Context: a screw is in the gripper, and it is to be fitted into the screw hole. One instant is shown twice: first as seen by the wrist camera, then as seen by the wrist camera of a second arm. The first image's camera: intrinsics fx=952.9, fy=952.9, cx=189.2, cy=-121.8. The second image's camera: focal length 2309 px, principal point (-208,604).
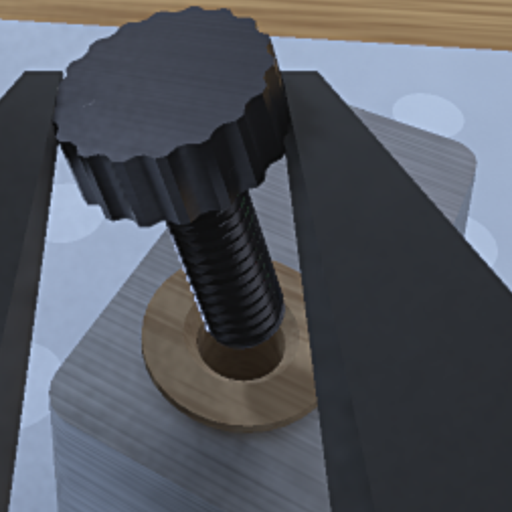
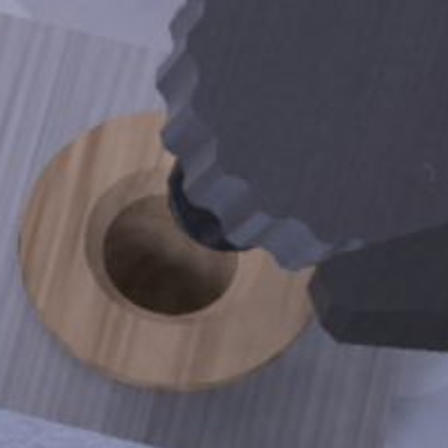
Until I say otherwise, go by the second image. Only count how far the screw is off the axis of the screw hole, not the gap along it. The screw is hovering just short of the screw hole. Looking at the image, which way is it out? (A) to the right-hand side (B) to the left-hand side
A

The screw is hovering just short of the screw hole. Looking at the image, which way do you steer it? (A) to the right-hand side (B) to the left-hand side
B

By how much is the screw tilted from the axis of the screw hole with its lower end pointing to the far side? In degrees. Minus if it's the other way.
13.4

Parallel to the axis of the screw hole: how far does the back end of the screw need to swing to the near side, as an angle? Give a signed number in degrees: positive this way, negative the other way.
-13.4

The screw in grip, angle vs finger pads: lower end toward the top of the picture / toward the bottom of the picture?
up

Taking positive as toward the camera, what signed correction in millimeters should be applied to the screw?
+2.3 mm

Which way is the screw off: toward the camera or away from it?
Away from the camera, 2.3 mm.

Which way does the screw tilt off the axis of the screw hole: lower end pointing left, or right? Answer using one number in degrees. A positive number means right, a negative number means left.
-9.4
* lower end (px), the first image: (245,314)
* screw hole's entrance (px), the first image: (241,331)
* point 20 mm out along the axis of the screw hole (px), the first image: (246,230)
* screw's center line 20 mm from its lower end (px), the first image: (209,212)
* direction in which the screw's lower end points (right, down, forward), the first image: [0.27, 0.87, 0.42]
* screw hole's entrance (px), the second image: (173,244)
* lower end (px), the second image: (227,192)
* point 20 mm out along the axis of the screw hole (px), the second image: (206,140)
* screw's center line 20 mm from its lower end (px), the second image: (287,139)
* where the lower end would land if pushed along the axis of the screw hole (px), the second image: (213,234)
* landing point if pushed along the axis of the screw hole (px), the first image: (243,355)

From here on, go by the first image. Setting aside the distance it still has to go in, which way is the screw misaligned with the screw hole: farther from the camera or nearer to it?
Nearer

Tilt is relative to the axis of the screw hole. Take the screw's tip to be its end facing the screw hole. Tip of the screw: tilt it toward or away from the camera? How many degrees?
Toward, 2.3°
